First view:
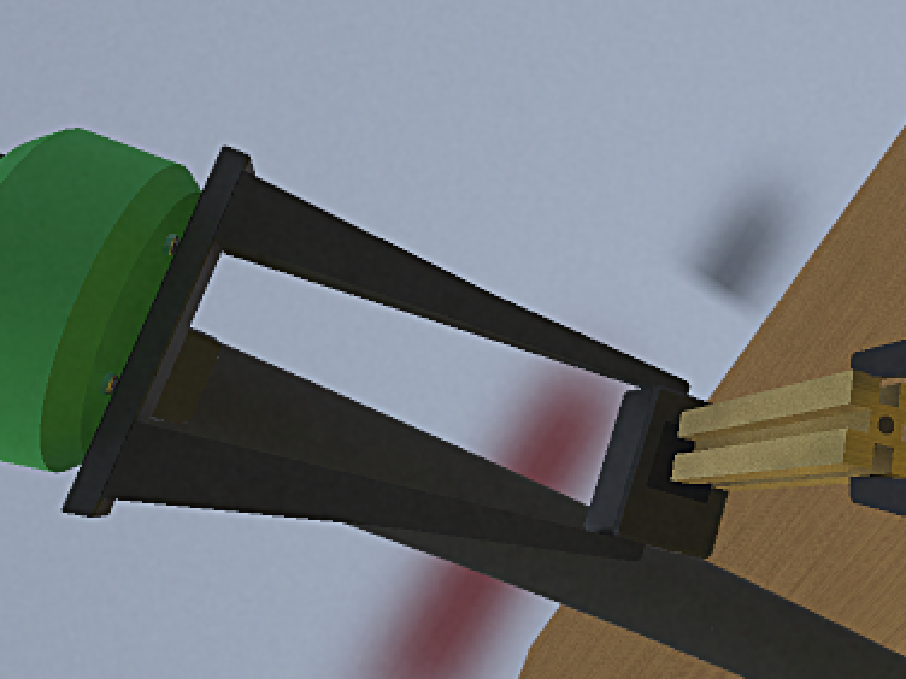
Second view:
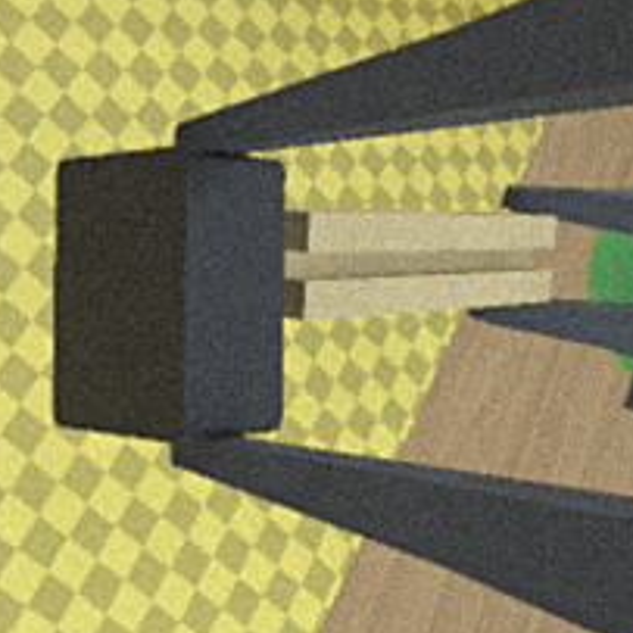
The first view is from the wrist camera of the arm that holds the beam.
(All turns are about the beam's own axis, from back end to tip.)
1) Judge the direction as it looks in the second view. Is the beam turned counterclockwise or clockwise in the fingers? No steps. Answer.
Counterclockwise
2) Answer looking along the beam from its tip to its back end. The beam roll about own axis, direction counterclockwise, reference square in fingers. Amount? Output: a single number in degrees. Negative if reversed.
+11
